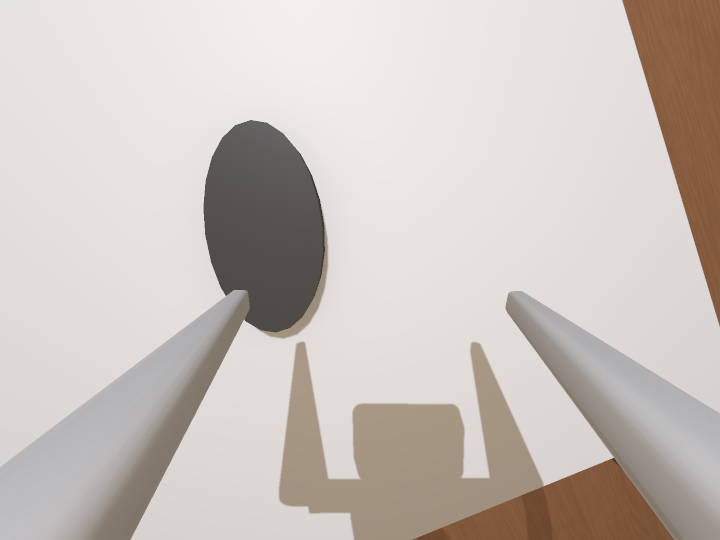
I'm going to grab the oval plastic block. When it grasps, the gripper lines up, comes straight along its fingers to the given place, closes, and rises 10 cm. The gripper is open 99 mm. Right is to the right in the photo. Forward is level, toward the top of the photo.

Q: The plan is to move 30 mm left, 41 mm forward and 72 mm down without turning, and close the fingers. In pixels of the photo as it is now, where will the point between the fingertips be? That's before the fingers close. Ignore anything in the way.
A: (316, 199)

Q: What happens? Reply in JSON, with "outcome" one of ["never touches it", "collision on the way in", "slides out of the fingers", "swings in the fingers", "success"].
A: {"outcome": "collision on the way in"}

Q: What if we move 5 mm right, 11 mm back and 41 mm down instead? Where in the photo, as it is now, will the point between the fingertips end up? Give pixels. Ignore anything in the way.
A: (381, 302)

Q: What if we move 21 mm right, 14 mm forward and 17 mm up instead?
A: (445, 270)
